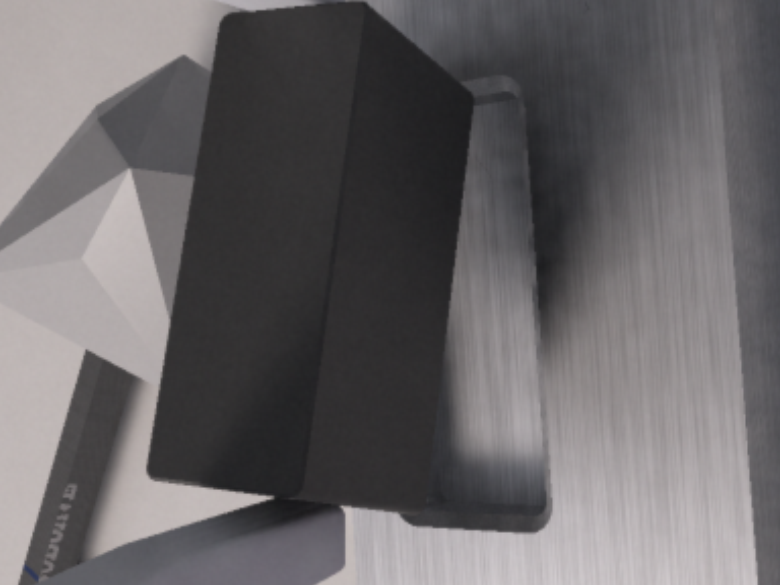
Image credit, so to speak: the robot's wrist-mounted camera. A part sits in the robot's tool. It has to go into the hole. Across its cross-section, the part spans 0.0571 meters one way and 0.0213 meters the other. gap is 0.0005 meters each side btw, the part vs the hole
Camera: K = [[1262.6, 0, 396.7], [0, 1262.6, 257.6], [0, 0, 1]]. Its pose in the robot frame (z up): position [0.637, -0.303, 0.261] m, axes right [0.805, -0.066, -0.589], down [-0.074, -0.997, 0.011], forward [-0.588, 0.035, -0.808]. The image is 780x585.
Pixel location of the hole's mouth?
[456, 306]
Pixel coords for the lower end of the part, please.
[381, 293]
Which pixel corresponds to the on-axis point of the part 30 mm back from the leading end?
[258, 238]
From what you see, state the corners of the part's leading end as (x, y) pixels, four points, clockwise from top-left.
[344, 100], [473, 93], [423, 513], [287, 495]
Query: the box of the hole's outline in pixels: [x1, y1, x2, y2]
[378, 87, 540, 519]
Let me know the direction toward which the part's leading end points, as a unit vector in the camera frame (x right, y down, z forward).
[0.46, 0.24, 0.86]
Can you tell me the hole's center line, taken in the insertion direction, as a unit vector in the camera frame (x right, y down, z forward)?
[0.59, -0.01, 0.81]
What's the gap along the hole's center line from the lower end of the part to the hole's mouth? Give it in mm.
10.5 mm
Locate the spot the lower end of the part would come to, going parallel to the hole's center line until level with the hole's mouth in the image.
[425, 291]
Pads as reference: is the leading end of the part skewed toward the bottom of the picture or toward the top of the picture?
down
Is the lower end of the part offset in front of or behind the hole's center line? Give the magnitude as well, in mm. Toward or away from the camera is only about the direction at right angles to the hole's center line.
behind, 5.0 mm
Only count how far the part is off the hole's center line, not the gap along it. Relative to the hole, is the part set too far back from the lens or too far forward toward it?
Too far back from the lens, 5.0 mm.
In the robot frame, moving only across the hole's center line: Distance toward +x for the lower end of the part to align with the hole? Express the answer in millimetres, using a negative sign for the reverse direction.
5.0
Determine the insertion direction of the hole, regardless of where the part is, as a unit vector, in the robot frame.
[0.00, 0.00, -1.00]
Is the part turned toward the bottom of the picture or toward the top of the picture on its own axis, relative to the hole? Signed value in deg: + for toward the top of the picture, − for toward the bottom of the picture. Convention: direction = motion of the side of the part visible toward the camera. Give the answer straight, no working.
-4
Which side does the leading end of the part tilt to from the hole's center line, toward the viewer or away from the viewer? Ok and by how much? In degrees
away, 9 degrees
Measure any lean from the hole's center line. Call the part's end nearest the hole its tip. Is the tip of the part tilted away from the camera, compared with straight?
Yes
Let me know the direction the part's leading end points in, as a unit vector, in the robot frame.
[-0.15, -0.24, -0.96]
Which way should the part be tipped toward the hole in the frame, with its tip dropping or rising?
rising
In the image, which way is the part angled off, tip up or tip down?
Tip down
